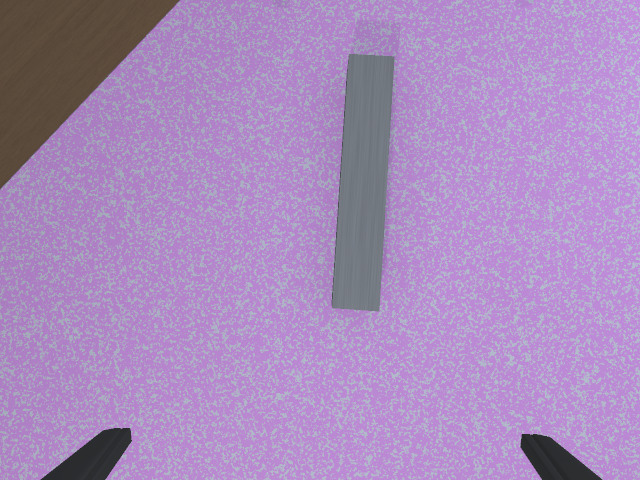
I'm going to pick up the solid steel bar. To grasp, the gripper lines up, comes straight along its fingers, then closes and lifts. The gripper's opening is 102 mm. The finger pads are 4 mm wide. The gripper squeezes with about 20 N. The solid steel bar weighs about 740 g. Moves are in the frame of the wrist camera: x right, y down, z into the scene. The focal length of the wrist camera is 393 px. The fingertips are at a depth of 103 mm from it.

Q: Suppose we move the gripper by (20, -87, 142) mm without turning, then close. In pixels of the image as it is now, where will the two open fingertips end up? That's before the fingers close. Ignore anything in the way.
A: (272, 182) and (435, 183)

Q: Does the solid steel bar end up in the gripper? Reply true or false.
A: true
